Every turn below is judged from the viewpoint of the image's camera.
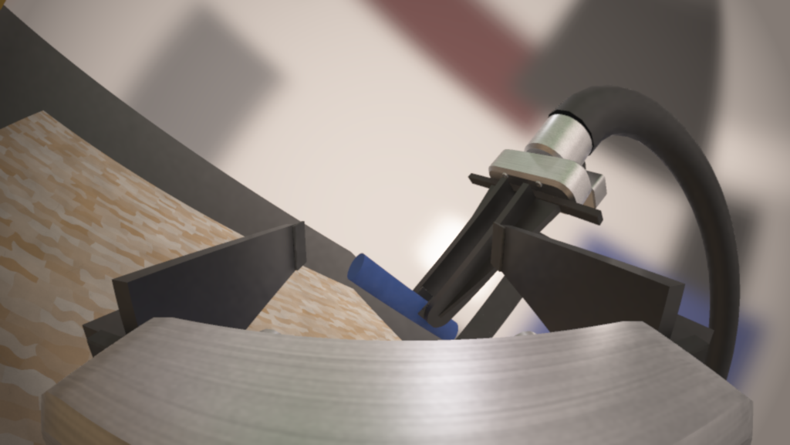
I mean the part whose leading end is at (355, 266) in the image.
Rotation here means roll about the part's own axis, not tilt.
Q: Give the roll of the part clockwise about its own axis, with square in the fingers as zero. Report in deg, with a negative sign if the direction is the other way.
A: -29.7
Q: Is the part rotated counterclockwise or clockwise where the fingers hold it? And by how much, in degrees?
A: counterclockwise, 29.7 degrees
